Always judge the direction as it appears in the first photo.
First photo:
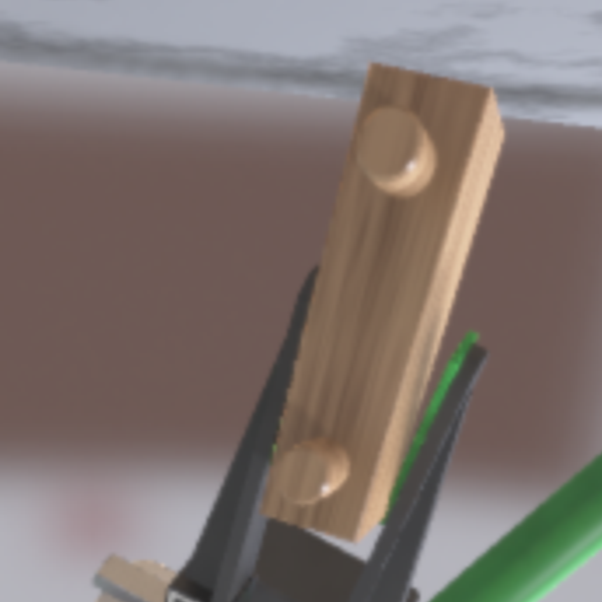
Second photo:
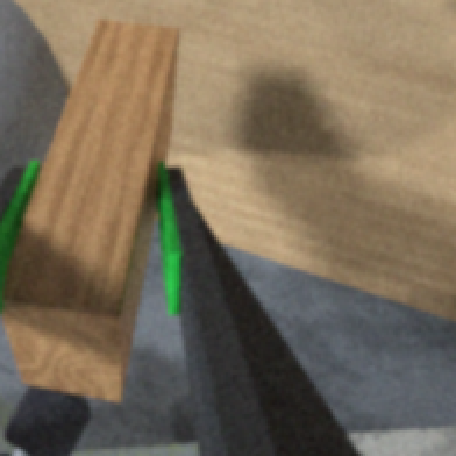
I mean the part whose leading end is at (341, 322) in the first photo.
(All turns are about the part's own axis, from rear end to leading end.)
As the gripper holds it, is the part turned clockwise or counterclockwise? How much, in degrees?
11 degrees counterclockwise
